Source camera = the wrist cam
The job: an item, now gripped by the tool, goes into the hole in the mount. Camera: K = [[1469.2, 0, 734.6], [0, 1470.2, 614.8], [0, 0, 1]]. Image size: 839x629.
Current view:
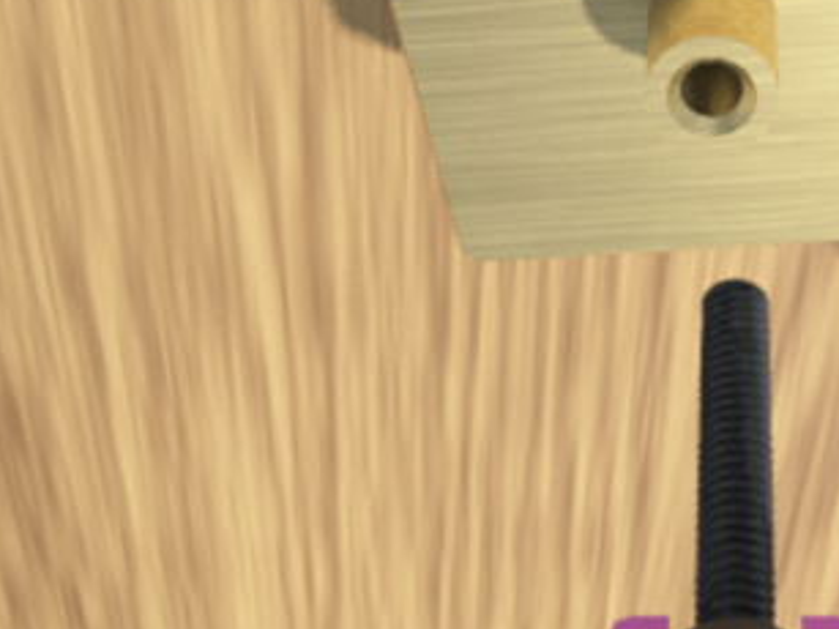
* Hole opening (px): (711, 97)
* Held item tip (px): (735, 302)
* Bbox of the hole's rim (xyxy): [679, 69, 743, 125]
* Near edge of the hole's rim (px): (711, 69)
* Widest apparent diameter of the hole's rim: 64 px
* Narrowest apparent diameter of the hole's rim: 56 px
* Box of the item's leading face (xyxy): [701, 276, 768, 328]
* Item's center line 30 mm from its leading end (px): (735, 581)
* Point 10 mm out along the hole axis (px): (711, 161)
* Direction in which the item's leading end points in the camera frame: [0.00, -0.80, 0.60]
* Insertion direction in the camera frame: [0.00, -0.80, 0.59]

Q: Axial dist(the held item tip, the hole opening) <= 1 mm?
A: No
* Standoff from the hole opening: 30.8 mm
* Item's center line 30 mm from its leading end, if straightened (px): (737, 582)
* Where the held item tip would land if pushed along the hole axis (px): (733, 88)

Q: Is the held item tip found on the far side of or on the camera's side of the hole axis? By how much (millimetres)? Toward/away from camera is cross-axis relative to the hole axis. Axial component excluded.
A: Camera's side, 1.1 mm

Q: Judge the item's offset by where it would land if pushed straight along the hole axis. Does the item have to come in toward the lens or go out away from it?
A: out

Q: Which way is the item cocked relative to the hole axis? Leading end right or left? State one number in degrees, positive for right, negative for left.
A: 0.3
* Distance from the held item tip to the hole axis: 2.4 mm
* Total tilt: 0.3°
